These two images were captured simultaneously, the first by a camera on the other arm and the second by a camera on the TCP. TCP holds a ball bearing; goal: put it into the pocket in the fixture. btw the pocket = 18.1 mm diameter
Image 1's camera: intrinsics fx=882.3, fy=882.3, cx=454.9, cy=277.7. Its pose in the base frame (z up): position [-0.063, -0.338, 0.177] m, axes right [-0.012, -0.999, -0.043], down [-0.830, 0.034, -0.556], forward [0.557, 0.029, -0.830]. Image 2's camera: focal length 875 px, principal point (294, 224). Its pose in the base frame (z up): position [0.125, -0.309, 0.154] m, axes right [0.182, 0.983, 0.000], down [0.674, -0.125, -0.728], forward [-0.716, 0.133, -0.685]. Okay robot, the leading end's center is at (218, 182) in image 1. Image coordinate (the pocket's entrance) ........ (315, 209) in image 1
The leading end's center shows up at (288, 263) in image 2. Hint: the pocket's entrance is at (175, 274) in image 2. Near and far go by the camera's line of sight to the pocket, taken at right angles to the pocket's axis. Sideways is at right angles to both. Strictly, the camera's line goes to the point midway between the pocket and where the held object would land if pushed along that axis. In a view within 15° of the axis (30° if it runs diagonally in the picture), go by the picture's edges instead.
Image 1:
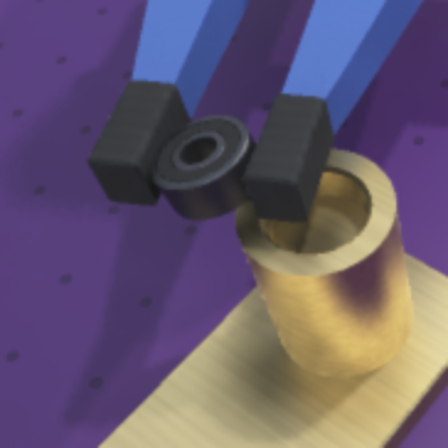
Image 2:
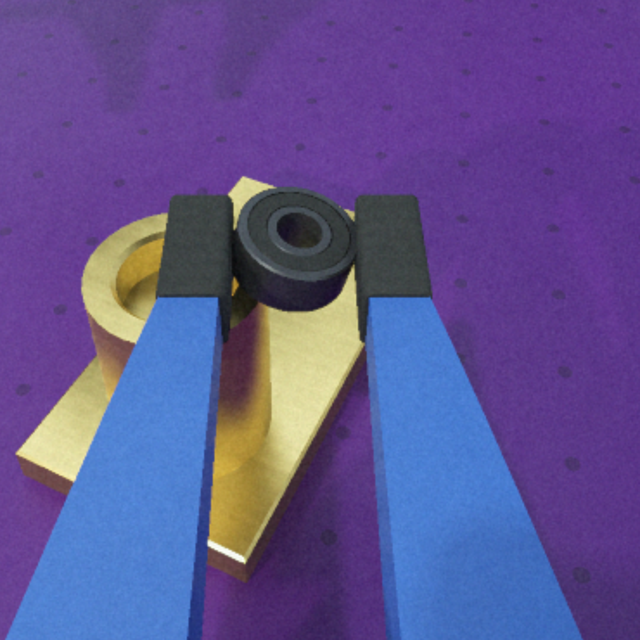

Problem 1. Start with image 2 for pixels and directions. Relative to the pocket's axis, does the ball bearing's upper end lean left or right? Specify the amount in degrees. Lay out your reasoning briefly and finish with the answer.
Leading end at (288, 263)
10 mm back along its center line: (303, 218)
If it were straight, that would be at (288, 213)
The difference has a component of 14.9 px right
At about 7.16 px/mm, that's 14.9 / 7.16 = 2.1 mm
Its upper end leans asin(2.1 / 10) = 12° that way, so its leading end points left
Answer: Right, 12 deg
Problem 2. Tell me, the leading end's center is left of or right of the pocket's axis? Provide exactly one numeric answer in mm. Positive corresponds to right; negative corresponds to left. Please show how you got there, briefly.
Leading end at (288, 263), pocket at (175, 274)
Gap along the axis ≈ 3.3 mm
Pushed straight in, it lands at (288, 279)
Its miss has a component of 112.6 px right
Scale that way ≈ 6.67 px/mm
Offset = 112.6 / 6.67 = 16.9 mm
Answer: +16.9
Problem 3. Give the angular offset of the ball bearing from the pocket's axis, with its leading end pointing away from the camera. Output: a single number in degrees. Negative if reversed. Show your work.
Leading end at (288, 263)
10 mm back along its center line: (303, 218)
If it were straight, that would be at (288, 213)
The difference has a component of 4.3 px toward the camera
At about 4.9 px/mm, that's 4.3 / 4.9 = 0.9 mm
Its upper end leans asin(0.9 / 10) = 5° that way, so its leading end points away from the camera
Answer: +5
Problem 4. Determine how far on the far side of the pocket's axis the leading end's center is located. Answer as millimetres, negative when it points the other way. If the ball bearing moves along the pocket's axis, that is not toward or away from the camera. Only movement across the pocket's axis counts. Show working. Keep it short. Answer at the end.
Image 2: leading end at (288, 263), pocket at (175, 274)
Image 1: leading end at (218, 182), pocket at (315, 209)
Let g be the gap along the axis, d the offset away from image 2's camera, and s the offset to the right in image 2
s ≈ 16.9 mm
In image 2 it looks -0.8 mm out along the axis: 0.7 g + 0.72 d - 0.07 s = -0.8
In image 1 it looks 8.7 mm out along the axis: 0.64 g - 0.72 d + 0.28 s = 8.7
Solving: g = 3.2 mm, d = -2.6 mm
Answer: -2.6
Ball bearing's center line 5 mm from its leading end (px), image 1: (205, 161)
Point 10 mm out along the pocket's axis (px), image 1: (304, 171)
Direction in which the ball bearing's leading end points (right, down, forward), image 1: [0.24, 0.62, 0.74]
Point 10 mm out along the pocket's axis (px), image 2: (168, 226)
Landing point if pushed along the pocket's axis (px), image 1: (223, 194)
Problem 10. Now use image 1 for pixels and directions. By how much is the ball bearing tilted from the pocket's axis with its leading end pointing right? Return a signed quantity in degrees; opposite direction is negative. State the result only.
+9
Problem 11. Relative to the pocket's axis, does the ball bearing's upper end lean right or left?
Left
